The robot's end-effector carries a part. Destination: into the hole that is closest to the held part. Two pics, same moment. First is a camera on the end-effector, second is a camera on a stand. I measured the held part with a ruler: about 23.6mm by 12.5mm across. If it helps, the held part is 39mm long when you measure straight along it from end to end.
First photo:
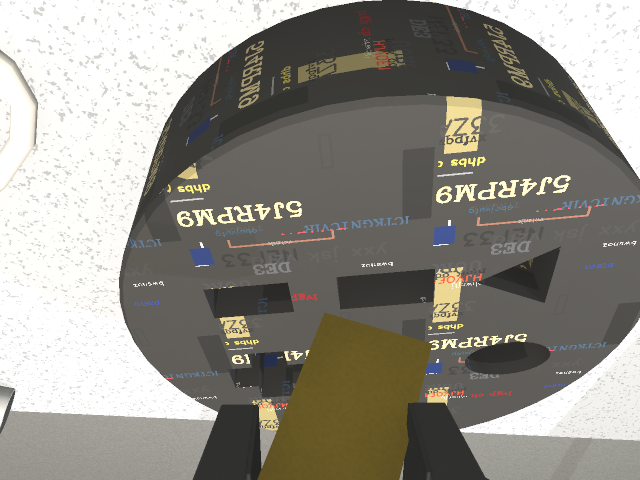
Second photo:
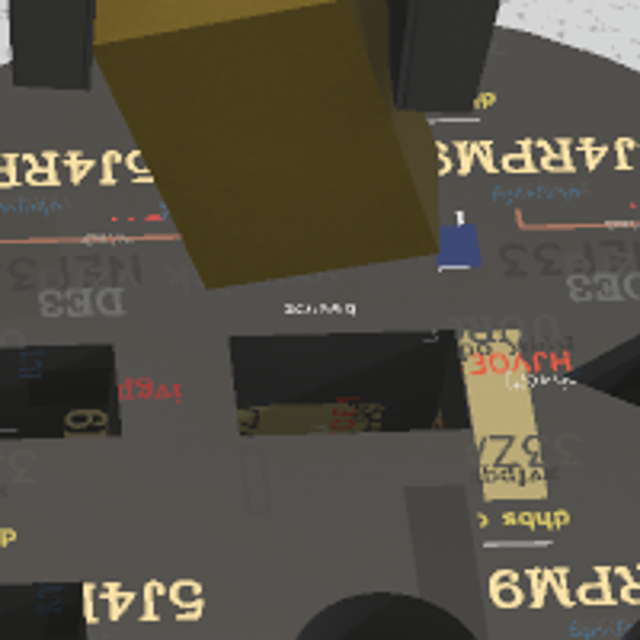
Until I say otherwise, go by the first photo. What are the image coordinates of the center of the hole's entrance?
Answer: (385, 289)

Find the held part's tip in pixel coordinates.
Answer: (374, 342)

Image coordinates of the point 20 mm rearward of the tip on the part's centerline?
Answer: (348, 426)

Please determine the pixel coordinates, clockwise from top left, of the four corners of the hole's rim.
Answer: (336, 277), (435, 268), (433, 301), (340, 309)

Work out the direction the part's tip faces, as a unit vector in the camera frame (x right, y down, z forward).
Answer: [0.33, -0.72, 0.61]

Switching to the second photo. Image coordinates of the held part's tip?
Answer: (321, 220)

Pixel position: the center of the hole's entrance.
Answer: (348, 382)

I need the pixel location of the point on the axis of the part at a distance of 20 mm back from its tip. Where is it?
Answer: (270, 96)

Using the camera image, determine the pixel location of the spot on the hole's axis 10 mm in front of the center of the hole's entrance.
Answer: (360, 322)

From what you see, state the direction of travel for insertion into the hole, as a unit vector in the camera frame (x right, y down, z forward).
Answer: [-0.03, 0.51, 0.86]

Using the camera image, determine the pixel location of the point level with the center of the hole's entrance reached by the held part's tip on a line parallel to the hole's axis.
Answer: (301, 340)

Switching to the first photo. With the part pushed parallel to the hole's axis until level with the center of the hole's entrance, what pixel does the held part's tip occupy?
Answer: (367, 276)

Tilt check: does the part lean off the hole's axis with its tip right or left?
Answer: right

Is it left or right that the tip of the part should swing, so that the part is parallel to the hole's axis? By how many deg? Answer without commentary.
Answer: 21 degrees left

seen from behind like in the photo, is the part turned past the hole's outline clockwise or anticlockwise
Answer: clockwise

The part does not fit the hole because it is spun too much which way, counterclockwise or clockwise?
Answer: clockwise

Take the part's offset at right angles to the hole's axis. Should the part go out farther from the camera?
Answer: Yes

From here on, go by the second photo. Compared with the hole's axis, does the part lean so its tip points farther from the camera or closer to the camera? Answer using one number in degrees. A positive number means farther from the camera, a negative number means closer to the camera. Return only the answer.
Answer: 7

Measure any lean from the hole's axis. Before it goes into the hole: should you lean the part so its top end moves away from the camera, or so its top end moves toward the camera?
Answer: away

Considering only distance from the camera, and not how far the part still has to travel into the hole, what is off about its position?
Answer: It is too far from the camera

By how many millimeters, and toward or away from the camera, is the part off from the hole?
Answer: 4 mm away from the camera.
